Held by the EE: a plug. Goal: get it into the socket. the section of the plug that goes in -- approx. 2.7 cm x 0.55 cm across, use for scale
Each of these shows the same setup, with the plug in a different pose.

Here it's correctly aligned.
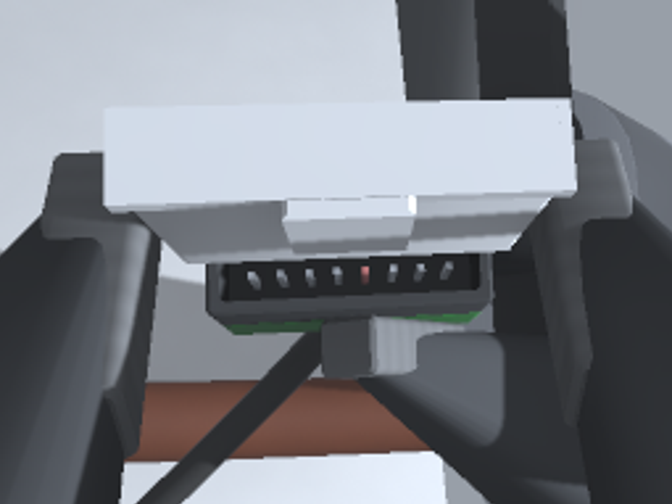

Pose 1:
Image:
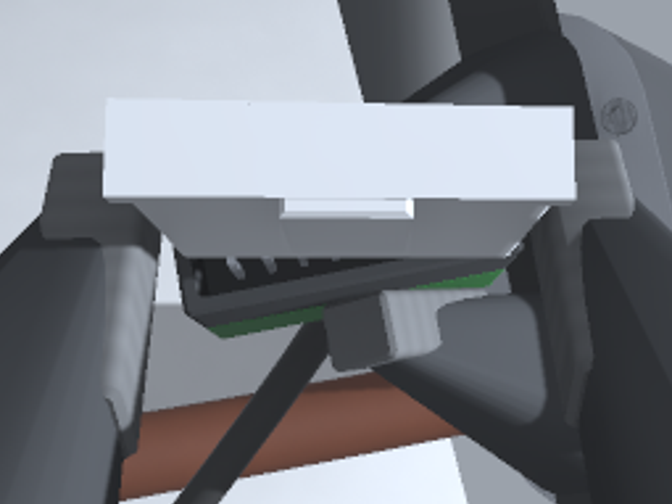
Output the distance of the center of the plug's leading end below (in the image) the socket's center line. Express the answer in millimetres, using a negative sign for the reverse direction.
-0.1
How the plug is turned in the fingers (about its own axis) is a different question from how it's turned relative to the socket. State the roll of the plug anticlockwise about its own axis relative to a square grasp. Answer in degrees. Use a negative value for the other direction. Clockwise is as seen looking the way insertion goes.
-2
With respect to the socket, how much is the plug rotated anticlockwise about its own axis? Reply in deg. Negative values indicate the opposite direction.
-11
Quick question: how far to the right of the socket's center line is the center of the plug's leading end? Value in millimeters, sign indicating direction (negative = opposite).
0.0
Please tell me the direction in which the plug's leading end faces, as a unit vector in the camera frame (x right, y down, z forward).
[-0.15, 0.17, 0.97]

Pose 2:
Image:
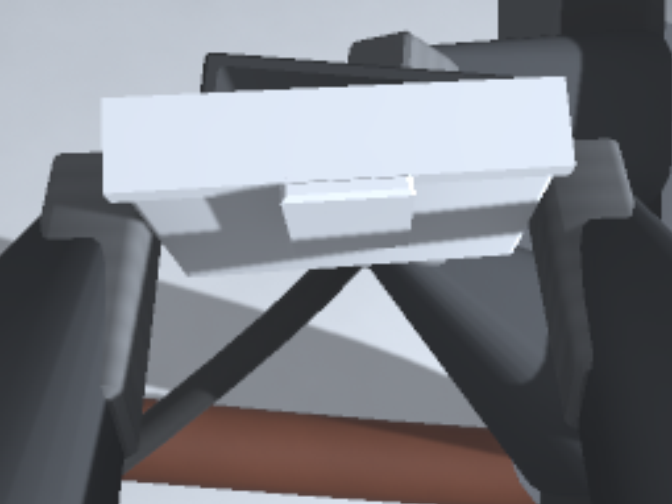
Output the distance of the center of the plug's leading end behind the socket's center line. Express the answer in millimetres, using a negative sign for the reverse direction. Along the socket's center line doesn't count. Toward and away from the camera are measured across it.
-10.9
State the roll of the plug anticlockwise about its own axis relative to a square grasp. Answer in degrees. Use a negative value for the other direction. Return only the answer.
+2
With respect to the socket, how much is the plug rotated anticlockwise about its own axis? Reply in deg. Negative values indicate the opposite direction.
+9
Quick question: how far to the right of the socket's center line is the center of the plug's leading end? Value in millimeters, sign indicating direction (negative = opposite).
-3.7
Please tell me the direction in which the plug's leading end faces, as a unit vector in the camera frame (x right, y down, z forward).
[-0.14, 0.24, 0.96]

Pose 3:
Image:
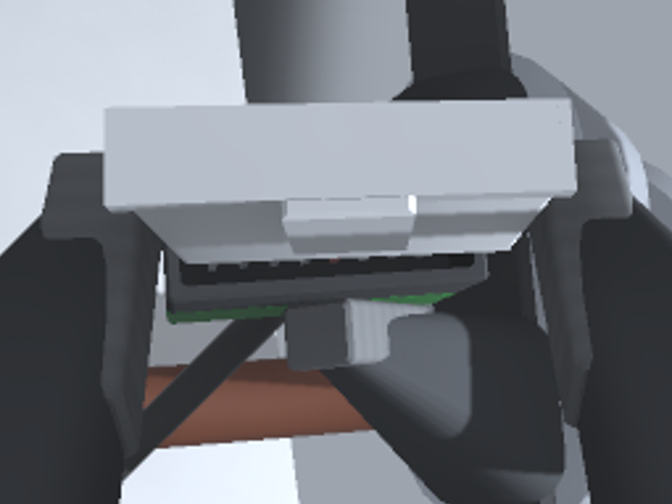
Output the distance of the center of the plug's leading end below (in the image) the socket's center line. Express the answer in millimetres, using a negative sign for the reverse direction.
0.0
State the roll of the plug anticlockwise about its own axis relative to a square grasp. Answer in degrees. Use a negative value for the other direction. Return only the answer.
0
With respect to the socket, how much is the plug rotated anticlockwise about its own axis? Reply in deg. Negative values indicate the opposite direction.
-2
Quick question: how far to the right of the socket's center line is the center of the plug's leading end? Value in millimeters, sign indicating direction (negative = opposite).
0.0
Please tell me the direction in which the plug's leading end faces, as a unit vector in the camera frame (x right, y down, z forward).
[-0.15, 0.17, 0.97]

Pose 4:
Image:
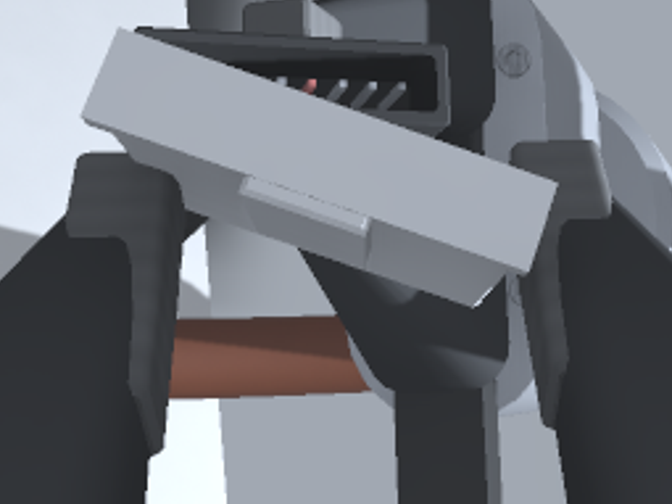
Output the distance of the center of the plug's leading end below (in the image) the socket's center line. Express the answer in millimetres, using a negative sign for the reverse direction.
+16.2
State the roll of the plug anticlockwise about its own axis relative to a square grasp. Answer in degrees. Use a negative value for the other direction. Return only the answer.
-22
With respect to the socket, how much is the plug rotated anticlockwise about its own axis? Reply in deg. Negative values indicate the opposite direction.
-22
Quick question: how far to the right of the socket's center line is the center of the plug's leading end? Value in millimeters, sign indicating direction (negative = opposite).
+1.2
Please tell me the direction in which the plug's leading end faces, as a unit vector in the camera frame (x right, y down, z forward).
[-0.15, 0.17, 0.97]

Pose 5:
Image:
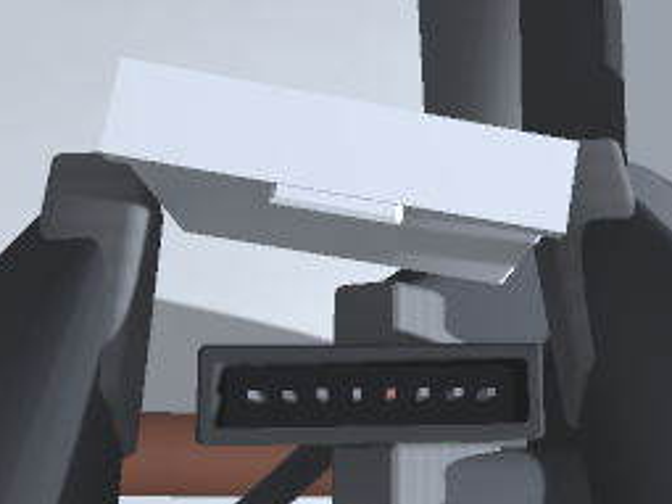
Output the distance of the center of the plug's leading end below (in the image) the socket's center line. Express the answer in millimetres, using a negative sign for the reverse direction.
-13.4
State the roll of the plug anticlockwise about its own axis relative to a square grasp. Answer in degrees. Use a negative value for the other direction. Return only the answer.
-12
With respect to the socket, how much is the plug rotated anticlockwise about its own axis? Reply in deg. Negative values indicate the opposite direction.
-9
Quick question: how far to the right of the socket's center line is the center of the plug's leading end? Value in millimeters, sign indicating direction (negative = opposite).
-2.5
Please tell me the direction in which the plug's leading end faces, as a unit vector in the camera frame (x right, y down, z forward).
[-0.15, 0.18, 0.97]

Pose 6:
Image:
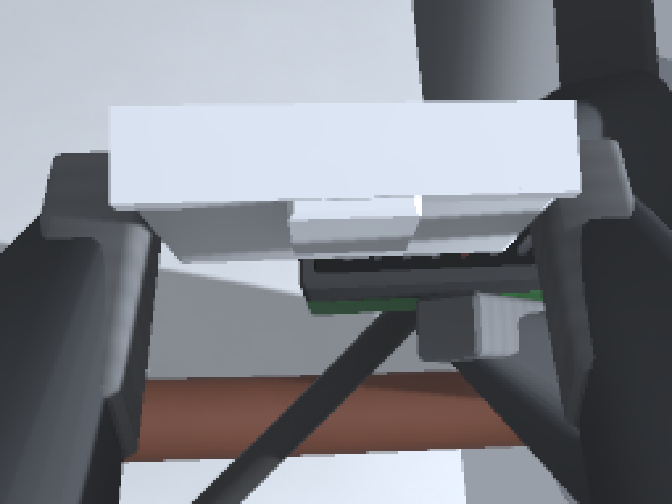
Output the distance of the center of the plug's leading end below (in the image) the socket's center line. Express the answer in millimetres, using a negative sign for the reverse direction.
+1.2
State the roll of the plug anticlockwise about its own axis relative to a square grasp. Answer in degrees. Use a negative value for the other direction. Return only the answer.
0
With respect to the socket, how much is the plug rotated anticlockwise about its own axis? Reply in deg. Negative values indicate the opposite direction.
0
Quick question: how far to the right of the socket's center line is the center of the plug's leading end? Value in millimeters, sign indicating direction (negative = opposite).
-10.5
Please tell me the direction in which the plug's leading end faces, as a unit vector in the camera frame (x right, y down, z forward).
[-0.18, 0.17, 0.97]

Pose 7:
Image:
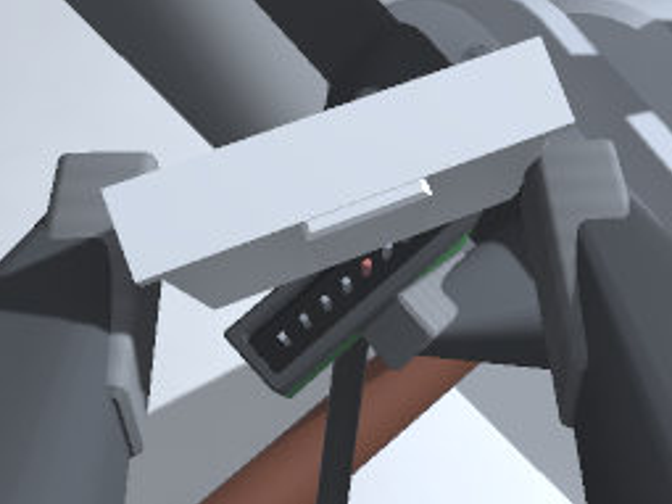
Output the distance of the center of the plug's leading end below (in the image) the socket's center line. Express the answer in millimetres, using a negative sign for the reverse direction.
-0.1
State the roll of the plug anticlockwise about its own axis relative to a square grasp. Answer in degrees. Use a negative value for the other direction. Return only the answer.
+18
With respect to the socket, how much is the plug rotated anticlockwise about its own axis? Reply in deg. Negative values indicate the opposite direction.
-21
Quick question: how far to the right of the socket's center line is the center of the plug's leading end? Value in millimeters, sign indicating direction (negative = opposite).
-0.1
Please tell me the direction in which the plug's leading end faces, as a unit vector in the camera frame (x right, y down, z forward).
[-0.13, 0.15, 0.98]
